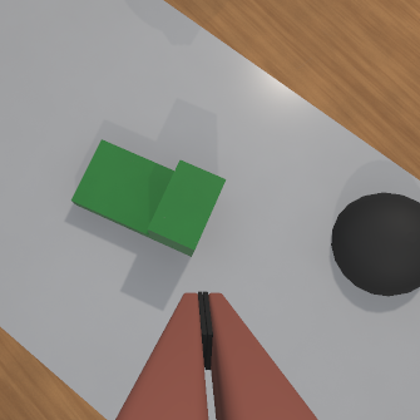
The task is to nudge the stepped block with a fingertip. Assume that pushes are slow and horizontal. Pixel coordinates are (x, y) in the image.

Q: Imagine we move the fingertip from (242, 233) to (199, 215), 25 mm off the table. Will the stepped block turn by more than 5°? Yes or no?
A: No
